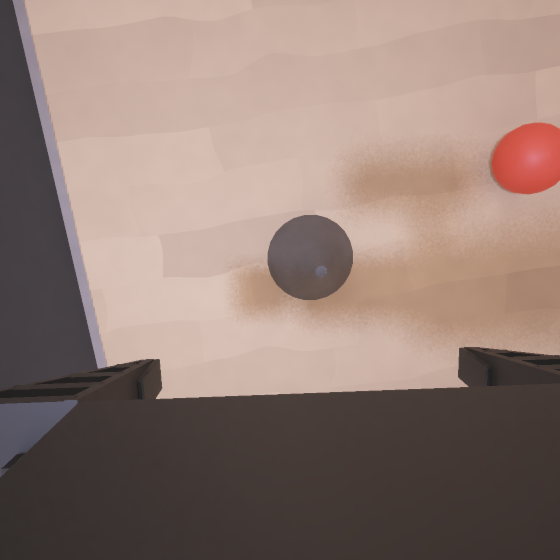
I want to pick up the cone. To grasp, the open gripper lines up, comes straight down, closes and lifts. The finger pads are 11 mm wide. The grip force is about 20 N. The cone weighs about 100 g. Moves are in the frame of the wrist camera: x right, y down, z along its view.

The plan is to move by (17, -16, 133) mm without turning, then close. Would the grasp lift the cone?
No

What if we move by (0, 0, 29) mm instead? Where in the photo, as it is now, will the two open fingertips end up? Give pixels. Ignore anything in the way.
(182, 357) and (427, 348)

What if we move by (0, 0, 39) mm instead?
(188, 352) and (419, 344)

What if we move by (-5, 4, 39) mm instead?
(175, 362) and (406, 353)

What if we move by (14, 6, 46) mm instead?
(222, 364) and (444, 355)

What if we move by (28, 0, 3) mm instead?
(243, 371) and (533, 360)

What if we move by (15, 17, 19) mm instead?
(214, 406) and (474, 396)

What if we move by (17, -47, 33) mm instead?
(224, 245) and (464, 236)

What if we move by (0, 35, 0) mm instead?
(161, 475) and (457, 464)
